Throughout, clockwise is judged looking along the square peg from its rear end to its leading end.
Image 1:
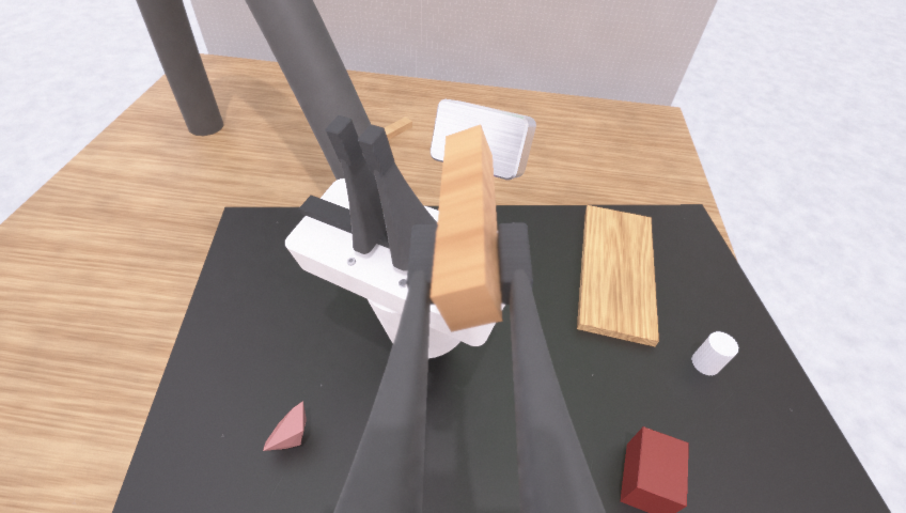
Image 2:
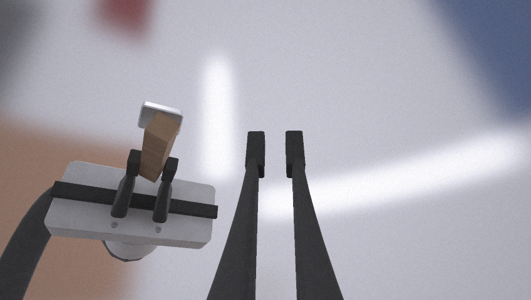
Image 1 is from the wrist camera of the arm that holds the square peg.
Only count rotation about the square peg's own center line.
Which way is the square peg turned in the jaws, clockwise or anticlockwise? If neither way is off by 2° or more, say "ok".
Anticlockwise
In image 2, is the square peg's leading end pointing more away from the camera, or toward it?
Toward
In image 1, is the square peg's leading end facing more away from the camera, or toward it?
Away
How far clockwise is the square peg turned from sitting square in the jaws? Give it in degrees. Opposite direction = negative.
-18.7
